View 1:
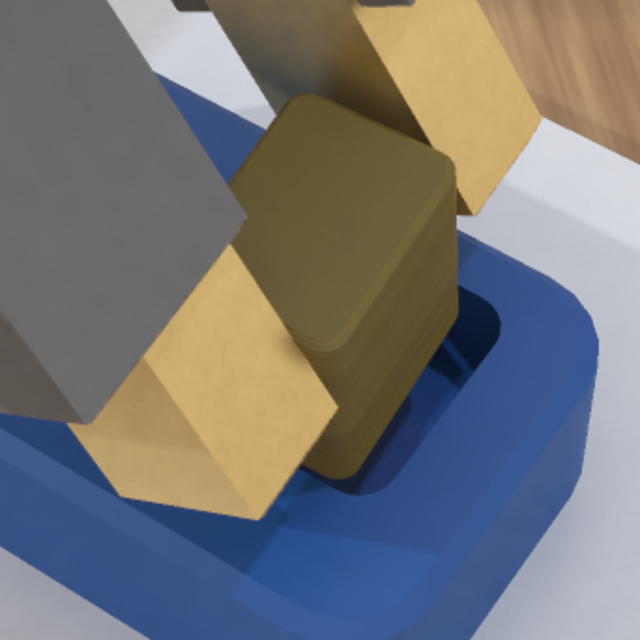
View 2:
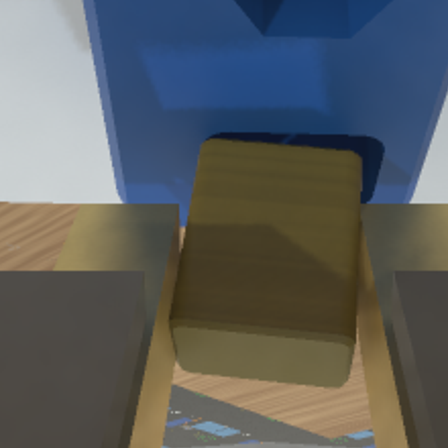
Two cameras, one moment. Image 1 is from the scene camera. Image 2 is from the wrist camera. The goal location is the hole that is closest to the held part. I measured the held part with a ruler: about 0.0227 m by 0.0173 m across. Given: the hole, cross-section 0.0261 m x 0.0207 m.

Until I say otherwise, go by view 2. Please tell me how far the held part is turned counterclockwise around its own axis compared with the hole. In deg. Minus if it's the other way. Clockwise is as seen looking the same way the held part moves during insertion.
2.4

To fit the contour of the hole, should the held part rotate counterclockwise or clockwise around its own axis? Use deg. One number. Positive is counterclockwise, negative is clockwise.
-2.4

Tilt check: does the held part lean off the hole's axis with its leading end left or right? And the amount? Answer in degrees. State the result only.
right, 5.7 deg

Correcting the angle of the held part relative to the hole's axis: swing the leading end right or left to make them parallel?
left

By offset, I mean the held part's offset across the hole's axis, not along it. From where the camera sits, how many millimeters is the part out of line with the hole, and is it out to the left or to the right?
1.6 mm, to the left

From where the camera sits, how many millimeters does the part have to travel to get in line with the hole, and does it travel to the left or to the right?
1.6 mm, to the right

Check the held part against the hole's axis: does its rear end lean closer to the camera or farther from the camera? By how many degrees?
0.0 deg

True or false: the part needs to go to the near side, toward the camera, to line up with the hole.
False

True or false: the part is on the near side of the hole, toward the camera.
True
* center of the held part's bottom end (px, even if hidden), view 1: (330, 357)
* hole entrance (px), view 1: (354, 360)
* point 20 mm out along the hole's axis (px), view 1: (355, 239)
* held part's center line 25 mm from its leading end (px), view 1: (315, 222)
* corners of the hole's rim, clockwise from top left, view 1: (338, 221), (516, 315), (371, 510), (188, 405)
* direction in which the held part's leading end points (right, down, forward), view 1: [0.10, 0.51, 0.85]
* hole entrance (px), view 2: (291, 172)
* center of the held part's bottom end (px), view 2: (280, 173)
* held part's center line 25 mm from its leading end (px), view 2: (262, 347)
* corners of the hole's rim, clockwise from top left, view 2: (202, 131), (388, 135), (369, 208), (204, 204)
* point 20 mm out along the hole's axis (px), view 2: (293, 305)
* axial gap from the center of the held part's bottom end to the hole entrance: 1.2 mm
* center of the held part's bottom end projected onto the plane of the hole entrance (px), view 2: (280, 166)
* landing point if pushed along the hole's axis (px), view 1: (330, 364)

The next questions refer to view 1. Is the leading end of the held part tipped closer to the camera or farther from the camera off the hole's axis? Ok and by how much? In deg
farther, 5.0 deg
